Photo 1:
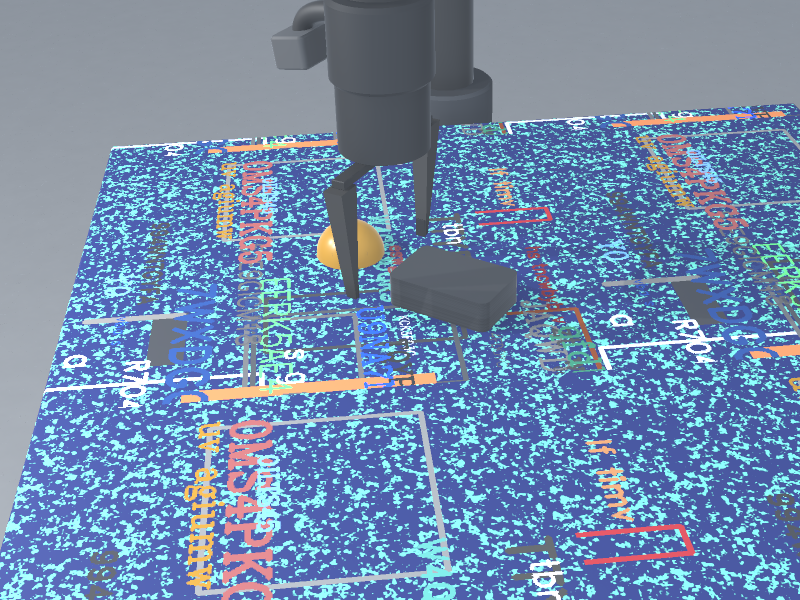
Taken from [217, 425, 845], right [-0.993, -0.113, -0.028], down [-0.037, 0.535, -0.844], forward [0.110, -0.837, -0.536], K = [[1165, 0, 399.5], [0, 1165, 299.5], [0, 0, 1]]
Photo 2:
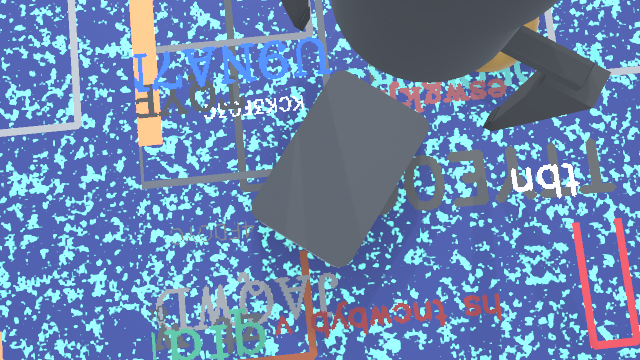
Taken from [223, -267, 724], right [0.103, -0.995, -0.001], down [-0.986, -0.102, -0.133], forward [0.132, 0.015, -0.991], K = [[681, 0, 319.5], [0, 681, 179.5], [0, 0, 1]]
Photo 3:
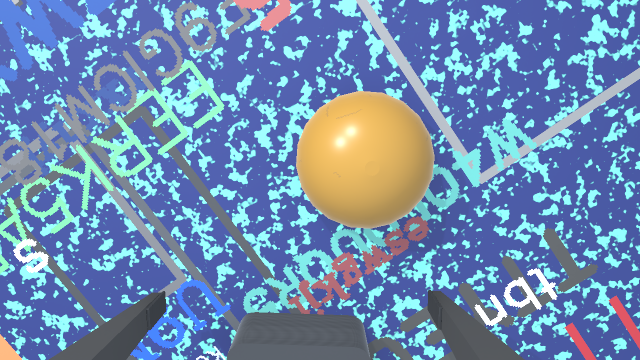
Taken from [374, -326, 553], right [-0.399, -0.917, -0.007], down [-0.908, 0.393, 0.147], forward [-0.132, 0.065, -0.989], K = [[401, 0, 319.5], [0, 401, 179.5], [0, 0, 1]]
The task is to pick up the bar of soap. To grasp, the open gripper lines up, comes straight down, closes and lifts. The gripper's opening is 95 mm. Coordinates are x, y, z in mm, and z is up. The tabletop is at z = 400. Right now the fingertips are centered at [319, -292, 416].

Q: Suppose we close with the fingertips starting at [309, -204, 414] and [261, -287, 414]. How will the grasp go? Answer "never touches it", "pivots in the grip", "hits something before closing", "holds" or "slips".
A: hits something before closing
